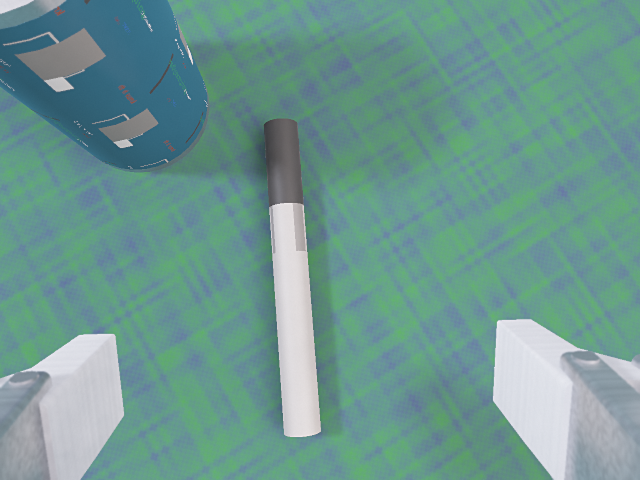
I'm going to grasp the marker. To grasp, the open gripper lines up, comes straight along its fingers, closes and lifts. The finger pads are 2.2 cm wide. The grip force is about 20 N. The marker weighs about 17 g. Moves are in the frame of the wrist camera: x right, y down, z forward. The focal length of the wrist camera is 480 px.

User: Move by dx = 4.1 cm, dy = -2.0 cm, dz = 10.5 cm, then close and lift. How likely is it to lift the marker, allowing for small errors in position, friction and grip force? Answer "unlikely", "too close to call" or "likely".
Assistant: unlikely
